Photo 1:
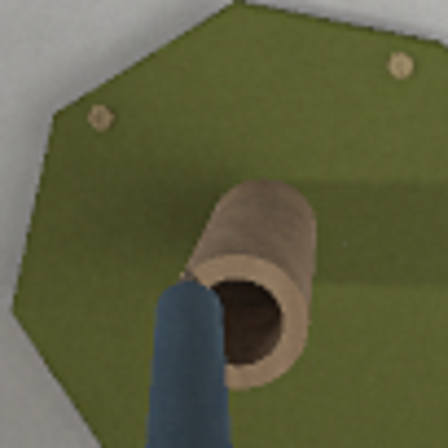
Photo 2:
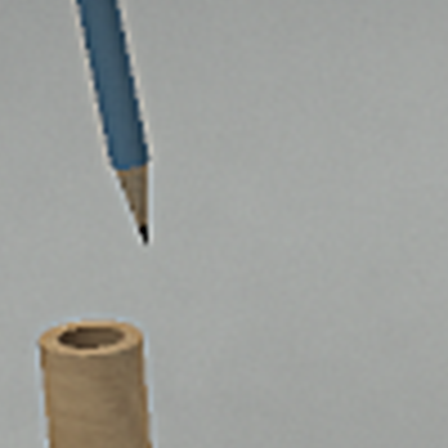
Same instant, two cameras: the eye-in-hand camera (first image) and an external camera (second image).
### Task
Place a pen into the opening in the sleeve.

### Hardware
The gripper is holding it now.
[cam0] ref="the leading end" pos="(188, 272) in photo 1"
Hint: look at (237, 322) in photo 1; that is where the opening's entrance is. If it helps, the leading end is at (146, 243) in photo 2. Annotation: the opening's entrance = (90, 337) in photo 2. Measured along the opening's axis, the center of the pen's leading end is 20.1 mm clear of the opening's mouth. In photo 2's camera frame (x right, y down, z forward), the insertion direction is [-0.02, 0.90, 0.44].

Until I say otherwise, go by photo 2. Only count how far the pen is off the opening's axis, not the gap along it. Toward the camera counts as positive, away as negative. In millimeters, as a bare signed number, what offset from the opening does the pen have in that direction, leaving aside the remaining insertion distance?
4
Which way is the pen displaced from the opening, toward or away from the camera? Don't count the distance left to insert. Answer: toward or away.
toward
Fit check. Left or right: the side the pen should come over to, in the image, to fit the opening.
Left
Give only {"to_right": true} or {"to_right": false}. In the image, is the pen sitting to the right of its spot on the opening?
{"to_right": true}
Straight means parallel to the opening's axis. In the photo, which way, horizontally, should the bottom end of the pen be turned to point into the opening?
Left
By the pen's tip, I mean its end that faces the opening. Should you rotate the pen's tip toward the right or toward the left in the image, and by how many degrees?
Toward the left, 7°
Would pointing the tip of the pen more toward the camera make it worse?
No
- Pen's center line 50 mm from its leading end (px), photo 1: (188, 419)
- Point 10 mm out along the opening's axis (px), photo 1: (231, 341)
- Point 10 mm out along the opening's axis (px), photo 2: (86, 289)
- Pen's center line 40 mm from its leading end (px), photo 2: (106, 44)
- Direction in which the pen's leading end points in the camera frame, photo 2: [0.08, 0.86, 0.50]
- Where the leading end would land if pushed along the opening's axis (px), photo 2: (154, 340)
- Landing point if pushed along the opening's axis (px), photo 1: (203, 241)
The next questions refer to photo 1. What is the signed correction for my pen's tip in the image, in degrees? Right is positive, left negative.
6°
